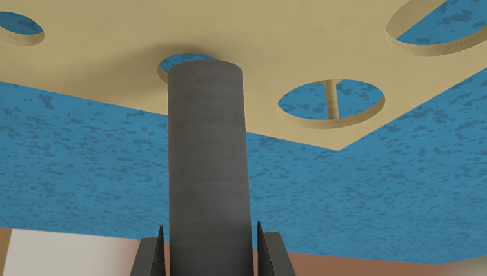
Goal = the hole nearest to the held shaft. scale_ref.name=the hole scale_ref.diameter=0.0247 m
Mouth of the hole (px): (192, 73)
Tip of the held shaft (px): (204, 74)
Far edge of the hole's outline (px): (191, 90)
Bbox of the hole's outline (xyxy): [157, 53, 227, 90]
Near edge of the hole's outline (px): (192, 53)
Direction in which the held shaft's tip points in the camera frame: [-0.04, -0.96, 0.27]
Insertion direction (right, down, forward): [0.02, -0.90, 0.43]
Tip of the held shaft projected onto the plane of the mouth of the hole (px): (205, 57)
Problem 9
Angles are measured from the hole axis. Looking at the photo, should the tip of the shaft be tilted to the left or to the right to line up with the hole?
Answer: To the right.
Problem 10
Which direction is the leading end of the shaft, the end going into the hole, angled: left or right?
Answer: left
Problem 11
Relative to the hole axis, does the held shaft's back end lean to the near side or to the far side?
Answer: Far side
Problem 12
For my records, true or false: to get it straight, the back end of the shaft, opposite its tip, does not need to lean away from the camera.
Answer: True
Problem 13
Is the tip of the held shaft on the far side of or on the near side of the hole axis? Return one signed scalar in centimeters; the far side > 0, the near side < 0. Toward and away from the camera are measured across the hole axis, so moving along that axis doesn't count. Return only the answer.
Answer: -1.02
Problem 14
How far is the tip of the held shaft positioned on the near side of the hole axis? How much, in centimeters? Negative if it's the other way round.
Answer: 1.02
